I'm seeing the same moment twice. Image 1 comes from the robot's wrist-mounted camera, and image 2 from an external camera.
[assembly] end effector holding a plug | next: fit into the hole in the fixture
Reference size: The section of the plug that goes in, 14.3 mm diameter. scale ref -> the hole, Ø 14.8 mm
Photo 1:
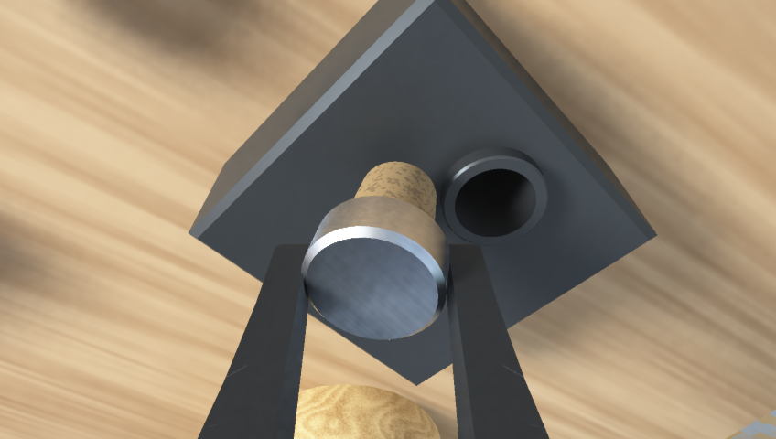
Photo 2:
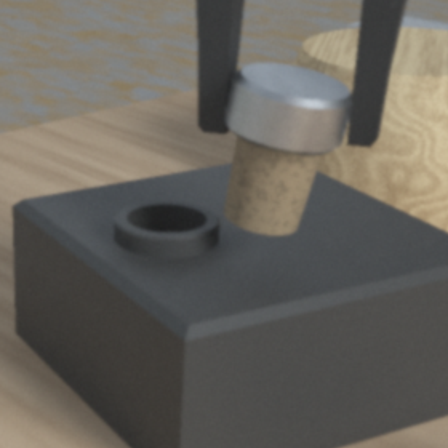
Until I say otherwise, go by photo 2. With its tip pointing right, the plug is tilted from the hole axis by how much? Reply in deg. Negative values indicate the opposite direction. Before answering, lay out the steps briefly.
Tip at [260, 218]
20 mm back along its center line: [288, 109]
If it were straight, that would be at [268, 106]
The difference has a component of 19.2 px right
At about 6.11 px/mm, that's 19.2 / 6.11 = 3.1 mm
Its tail end leans asin(3.1 / 20) = 9° that way, so its tip points left
Final answer: -9
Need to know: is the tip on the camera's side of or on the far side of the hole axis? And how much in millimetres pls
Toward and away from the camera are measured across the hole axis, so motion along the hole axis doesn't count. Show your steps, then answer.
Photo 2: tip at [260, 218], hole at [166, 218]
Photo 1: tip at [398, 195], hole at [495, 204]
Let g be the gap along the axis, d the offset away from photo 2's camera, and s the offset to the right in photo 2
s ≈ 16.6 mm
In photo 2 it looks 0.4 mm out along the axis: 0.93 g + 0.36 d - 0.01 s = 0.4
In photo 1 it looks -6.2 mm out along the axis: 0.57 g + 0.81 d - 0.13 s = -6.2
Solving: g = 3.5 mm, d = -7.4 mm
Final answer: camera's side, 7.4 mm
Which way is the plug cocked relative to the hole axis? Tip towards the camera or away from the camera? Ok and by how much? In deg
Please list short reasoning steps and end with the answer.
Tip at [260, 218]
20 mm back along its center line: [288, 109]
If it were straight, that would be at [268, 106]
The difference has a component of 1.3 px towards the camera
At about 1.66 px/mm, that's 1.3 / 1.66 = 0.8 mm
Its tail end leans asin(0.8 / 20) = 2° that way, so its tip points away from the camera
Final answer: away, 2°
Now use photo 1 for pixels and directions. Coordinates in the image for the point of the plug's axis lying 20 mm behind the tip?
[377, 268]
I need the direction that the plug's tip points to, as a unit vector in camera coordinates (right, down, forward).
[0.16, -0.55, 0.82]
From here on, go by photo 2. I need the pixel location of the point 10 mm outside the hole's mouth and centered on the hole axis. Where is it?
[168, 166]
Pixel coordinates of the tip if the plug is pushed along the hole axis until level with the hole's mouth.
[259, 237]
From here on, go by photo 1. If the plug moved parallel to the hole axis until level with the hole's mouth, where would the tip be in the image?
[398, 184]
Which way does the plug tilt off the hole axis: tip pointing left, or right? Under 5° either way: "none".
right
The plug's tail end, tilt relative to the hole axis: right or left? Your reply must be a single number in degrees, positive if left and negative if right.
9
